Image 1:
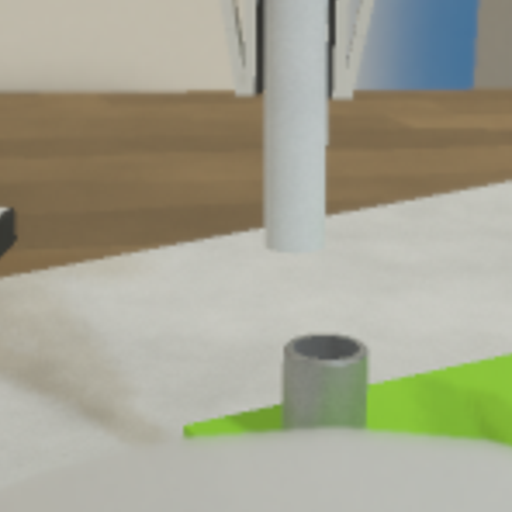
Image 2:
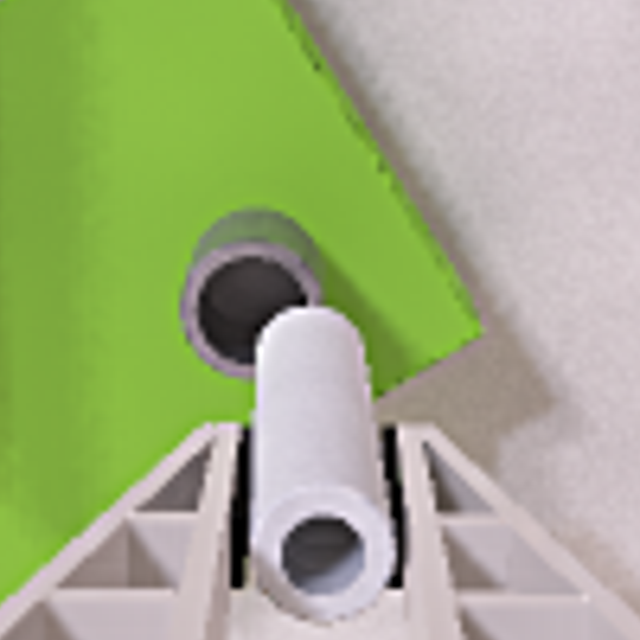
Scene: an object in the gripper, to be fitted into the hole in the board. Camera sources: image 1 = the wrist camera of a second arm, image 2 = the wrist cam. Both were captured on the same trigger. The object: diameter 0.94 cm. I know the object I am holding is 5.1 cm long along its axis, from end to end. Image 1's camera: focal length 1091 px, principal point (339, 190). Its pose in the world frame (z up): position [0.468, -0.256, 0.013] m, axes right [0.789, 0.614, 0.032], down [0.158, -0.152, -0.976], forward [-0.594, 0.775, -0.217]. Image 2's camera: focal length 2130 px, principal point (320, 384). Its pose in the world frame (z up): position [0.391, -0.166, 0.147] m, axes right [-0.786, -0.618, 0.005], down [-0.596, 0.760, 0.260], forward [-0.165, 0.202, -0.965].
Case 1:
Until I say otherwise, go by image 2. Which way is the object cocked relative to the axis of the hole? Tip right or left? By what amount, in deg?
Left, 1°
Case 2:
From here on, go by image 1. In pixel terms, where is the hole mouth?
(326, 347)
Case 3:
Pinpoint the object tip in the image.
(294, 245)
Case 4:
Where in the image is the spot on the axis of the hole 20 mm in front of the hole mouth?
(330, 224)
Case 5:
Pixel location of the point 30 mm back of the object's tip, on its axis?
(295, 51)
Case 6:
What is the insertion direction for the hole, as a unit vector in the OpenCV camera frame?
[-0.03, 0.98, 0.22]
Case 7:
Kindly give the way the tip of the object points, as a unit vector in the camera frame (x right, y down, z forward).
[-0.02, 0.98, 0.22]
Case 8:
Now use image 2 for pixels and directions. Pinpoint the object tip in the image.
(310, 358)
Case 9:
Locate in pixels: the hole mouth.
(252, 311)
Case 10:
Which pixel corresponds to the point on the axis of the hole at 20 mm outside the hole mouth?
(246, 364)
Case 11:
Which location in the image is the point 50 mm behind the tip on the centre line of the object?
(322, 550)
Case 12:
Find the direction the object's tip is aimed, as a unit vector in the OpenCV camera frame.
[-0.02, -0.26, 0.97]
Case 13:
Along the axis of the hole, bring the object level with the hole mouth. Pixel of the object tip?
(310, 314)
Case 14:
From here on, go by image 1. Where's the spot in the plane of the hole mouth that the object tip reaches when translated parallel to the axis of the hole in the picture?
(292, 345)
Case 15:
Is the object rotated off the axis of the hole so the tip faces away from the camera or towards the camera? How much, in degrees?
0°
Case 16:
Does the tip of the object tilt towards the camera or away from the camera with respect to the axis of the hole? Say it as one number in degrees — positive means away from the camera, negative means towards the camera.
0
